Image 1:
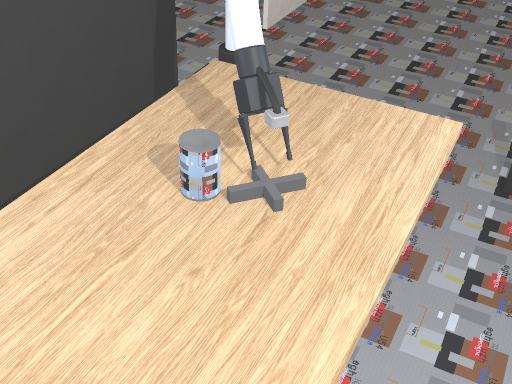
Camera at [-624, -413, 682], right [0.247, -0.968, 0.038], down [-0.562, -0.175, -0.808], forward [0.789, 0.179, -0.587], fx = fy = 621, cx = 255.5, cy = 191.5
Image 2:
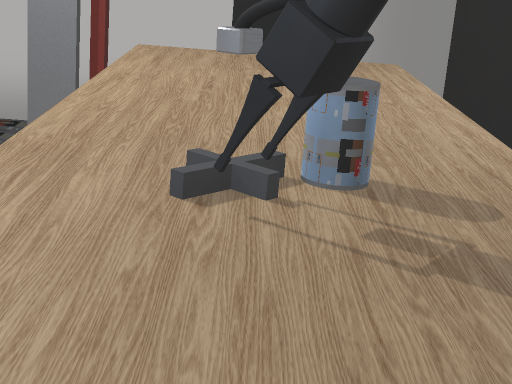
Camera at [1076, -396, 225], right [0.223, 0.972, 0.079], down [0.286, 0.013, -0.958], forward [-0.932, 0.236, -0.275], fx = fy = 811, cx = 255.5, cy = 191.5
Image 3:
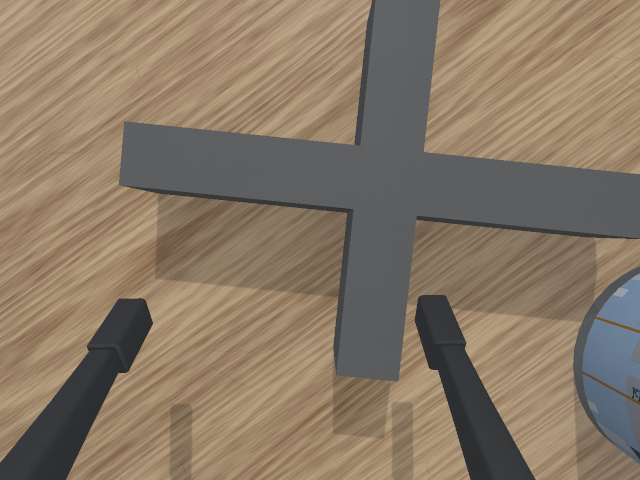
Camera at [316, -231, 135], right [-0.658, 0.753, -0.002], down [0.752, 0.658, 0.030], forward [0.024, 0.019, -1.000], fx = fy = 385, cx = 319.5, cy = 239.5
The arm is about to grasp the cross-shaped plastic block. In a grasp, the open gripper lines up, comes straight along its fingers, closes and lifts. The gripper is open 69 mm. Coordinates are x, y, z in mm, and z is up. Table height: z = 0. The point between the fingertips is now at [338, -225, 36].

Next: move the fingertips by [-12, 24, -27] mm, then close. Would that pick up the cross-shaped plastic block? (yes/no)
yes

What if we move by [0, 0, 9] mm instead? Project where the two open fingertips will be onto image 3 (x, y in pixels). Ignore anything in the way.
[132, 319] and [425, 316]

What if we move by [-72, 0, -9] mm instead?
[331, 111] and [579, 108]
